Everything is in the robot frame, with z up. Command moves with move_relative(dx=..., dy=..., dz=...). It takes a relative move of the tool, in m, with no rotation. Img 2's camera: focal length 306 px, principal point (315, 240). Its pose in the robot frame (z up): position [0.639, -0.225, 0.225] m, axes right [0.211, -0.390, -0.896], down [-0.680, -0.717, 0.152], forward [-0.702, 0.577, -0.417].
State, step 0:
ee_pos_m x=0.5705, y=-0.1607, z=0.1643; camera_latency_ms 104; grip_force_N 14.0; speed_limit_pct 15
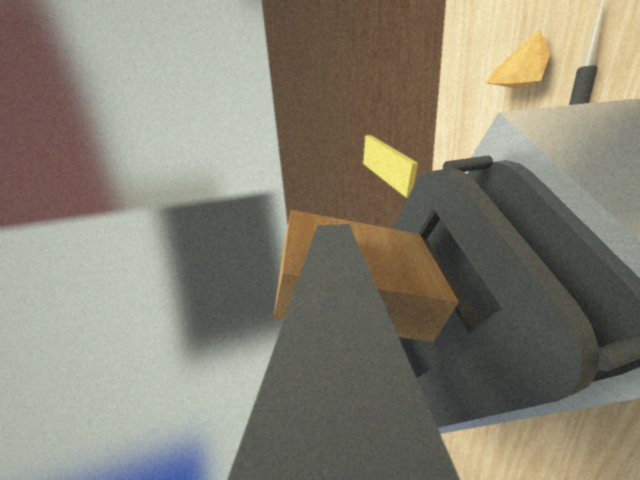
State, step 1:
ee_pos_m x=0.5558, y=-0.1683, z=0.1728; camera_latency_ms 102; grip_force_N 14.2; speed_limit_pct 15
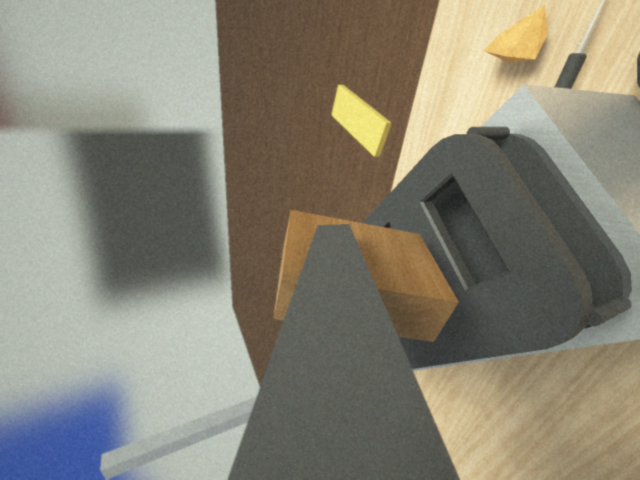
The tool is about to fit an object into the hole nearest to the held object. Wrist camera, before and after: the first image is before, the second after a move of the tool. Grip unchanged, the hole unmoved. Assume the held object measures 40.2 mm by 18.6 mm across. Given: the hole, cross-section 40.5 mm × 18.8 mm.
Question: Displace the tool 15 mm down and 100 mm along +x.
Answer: move_relative(dx=0.1000, dy=0.0000, dz=-0.0150)
